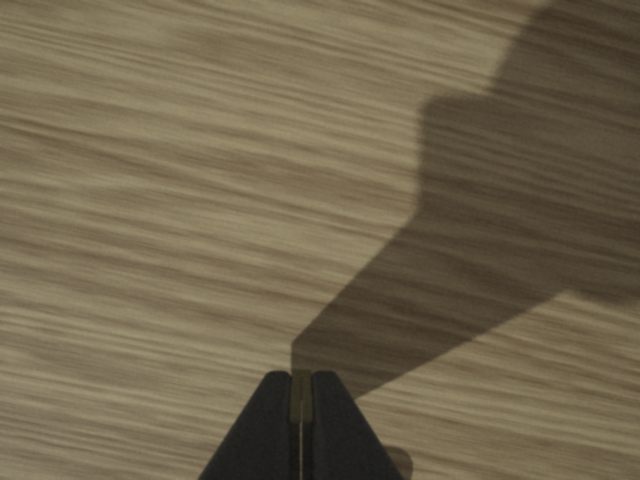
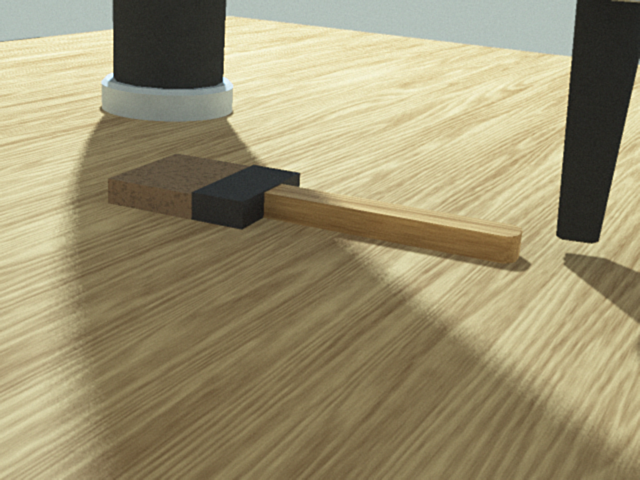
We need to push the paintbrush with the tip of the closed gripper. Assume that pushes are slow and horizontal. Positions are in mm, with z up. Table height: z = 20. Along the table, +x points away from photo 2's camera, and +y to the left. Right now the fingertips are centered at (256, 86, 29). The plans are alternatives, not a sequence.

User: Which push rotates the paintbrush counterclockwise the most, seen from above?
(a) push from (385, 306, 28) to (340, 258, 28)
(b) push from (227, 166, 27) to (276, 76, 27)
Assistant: (b)

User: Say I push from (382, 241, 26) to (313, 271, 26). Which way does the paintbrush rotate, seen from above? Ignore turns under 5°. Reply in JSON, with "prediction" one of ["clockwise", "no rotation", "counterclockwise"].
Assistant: {"prediction": "counterclockwise"}

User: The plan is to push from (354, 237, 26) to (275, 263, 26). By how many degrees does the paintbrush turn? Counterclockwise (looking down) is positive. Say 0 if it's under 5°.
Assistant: 35

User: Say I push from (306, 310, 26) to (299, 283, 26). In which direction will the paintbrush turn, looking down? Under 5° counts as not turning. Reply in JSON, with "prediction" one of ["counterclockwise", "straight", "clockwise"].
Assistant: {"prediction": "straight"}

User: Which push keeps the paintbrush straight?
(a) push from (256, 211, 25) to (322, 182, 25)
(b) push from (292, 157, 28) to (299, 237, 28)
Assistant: (b)

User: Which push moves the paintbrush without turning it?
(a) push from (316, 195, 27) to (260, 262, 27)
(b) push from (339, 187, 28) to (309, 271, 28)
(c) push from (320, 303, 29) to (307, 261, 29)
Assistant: (c)
